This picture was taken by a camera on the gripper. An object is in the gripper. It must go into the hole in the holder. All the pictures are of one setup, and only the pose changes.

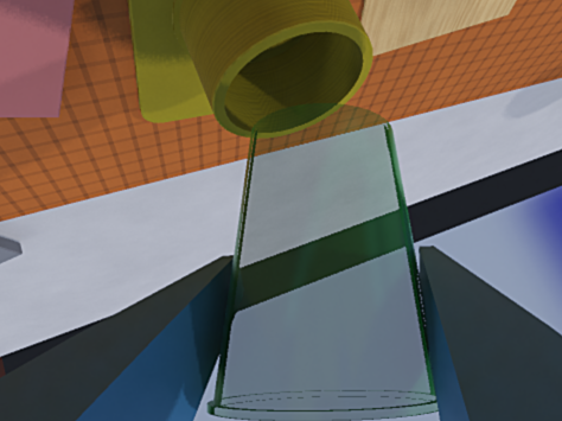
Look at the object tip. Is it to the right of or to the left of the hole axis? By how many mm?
Right, 1 mm
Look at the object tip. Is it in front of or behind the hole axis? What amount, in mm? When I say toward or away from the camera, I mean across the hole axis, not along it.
0 mm
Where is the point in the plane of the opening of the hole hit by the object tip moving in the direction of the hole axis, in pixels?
(298, 87)

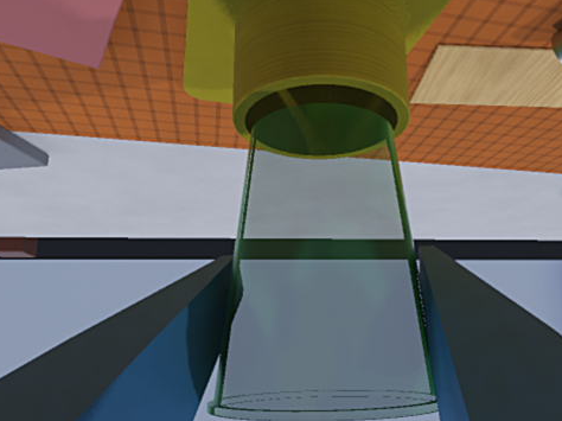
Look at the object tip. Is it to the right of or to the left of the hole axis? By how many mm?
0 mm
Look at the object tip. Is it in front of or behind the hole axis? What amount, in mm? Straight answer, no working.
0 mm
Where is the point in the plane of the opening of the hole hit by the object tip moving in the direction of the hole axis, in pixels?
(321, 125)

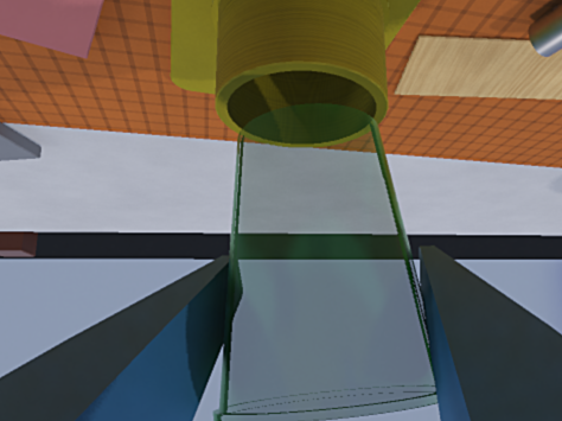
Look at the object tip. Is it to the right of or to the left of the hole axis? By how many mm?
Right, 2 mm
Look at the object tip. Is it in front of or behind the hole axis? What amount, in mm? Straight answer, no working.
In front, 2 mm
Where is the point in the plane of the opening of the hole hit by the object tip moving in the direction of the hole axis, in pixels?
(308, 109)

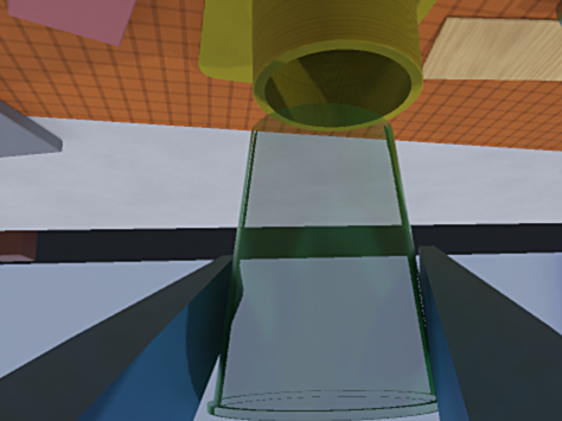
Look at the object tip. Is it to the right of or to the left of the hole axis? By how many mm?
Left, 6 mm
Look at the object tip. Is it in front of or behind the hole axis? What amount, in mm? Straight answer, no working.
In front, 3 mm
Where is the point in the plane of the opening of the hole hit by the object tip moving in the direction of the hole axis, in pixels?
(319, 89)

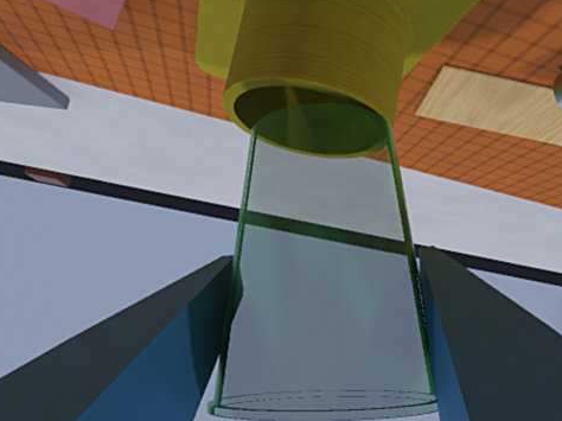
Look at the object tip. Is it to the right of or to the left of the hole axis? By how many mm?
Right, 6 mm
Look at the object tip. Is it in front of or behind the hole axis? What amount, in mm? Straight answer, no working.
In front, 5 mm
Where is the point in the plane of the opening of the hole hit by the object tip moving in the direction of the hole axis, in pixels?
(325, 123)

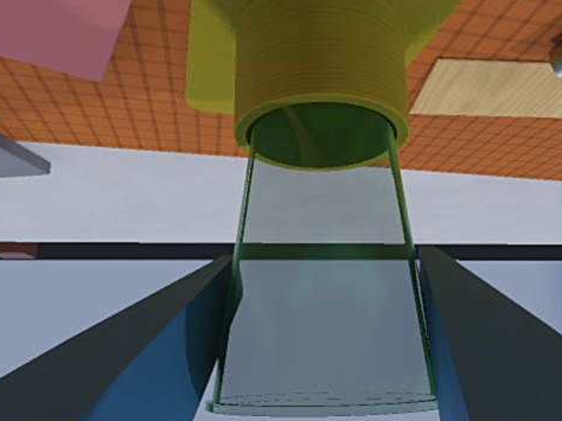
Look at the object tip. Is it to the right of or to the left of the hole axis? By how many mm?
0 mm
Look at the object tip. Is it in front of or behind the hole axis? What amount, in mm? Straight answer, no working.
In front, 2 mm
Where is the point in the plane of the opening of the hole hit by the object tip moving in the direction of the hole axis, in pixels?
(322, 137)

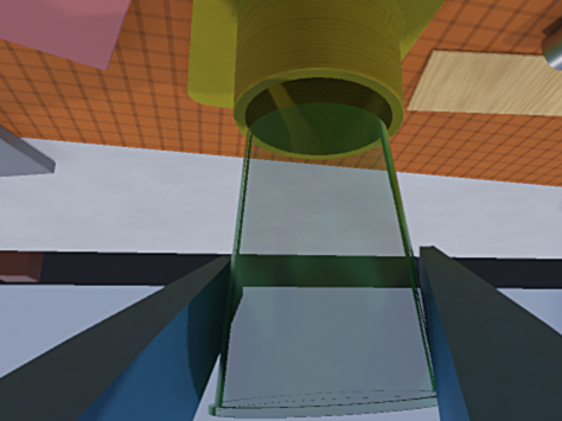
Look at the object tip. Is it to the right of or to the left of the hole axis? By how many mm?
Left, 1 mm
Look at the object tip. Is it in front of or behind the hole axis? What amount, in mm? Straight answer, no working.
In front, 3 mm
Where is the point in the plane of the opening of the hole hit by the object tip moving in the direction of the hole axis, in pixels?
(316, 117)

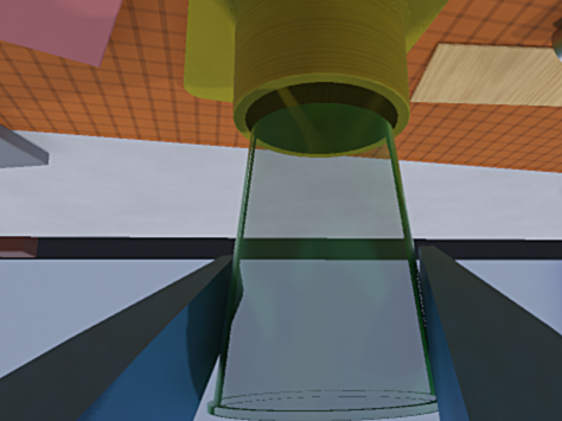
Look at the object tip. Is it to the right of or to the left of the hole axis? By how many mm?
0 mm
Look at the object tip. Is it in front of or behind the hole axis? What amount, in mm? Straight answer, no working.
0 mm
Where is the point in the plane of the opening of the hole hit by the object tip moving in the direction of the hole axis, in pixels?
(321, 123)
